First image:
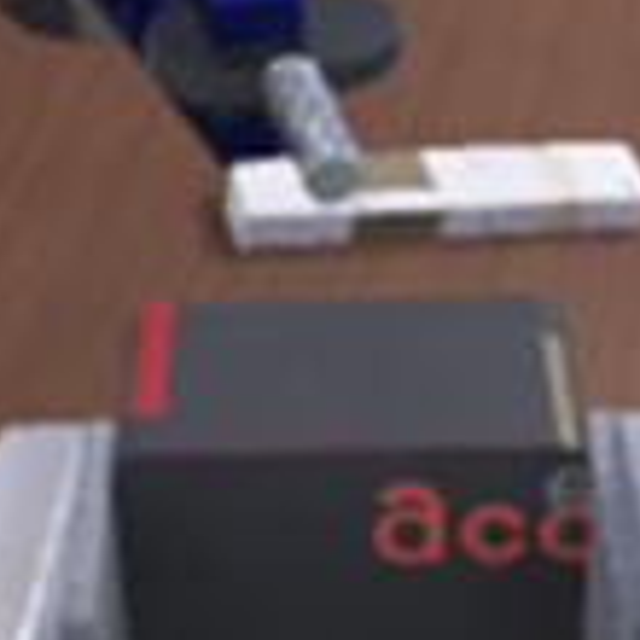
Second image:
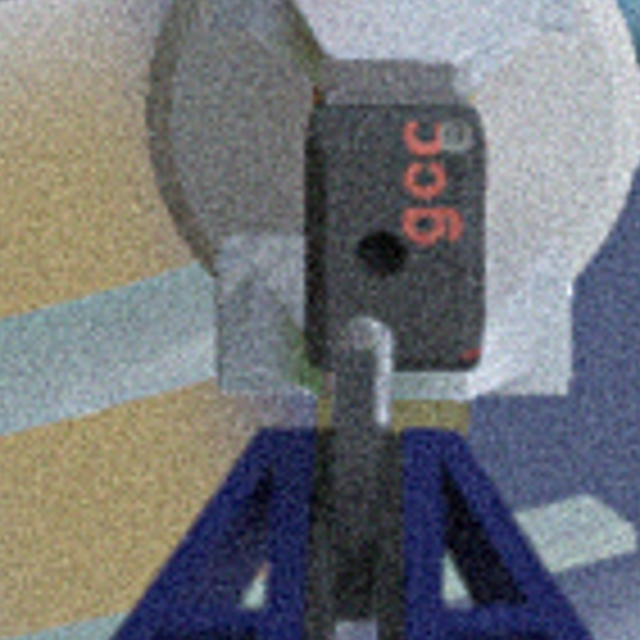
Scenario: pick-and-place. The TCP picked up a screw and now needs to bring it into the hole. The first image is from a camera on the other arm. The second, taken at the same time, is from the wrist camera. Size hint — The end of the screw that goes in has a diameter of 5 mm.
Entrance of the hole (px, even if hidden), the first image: (349, 412)
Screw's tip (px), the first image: (333, 180)
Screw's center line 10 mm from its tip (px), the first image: (306, 116)
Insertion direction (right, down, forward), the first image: [-0.02, 0.50, -0.87]
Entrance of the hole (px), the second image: (381, 254)
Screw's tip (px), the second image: (364, 343)
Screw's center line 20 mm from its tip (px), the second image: (358, 464)
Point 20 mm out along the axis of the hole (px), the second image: (381, 307)
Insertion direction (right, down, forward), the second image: [-0.02, -0.11, 0.99]
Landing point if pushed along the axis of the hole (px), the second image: (367, 261)
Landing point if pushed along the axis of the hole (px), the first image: (339, 429)
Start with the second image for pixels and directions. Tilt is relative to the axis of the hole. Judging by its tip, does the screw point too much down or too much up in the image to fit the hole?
up
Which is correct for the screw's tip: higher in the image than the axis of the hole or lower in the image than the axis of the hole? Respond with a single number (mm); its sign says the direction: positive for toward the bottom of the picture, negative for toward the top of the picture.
0.7
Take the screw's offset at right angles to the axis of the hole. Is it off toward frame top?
No
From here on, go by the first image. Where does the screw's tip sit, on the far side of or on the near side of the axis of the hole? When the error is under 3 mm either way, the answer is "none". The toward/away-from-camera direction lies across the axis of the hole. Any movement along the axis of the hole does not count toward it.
none
